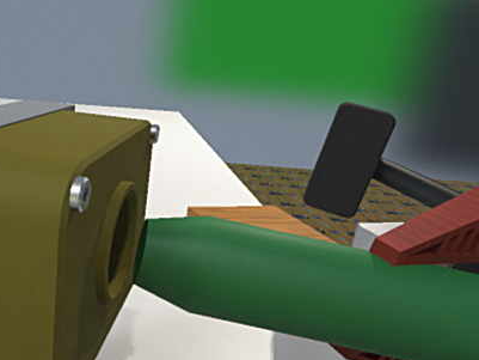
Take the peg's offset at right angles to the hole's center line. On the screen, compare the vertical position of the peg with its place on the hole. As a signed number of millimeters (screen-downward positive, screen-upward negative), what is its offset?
+1 mm

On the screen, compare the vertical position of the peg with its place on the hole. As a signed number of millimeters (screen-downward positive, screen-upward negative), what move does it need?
-1 mm

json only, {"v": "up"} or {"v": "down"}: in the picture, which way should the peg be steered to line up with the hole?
{"v": "up"}

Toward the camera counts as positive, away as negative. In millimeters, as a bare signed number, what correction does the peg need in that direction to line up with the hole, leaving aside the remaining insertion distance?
-4

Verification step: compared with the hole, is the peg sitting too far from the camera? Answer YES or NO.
NO

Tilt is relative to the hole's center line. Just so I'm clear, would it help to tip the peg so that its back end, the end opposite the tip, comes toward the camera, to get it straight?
Yes

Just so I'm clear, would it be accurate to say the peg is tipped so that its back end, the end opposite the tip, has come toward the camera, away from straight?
No

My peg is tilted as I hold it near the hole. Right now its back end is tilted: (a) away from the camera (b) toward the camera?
a
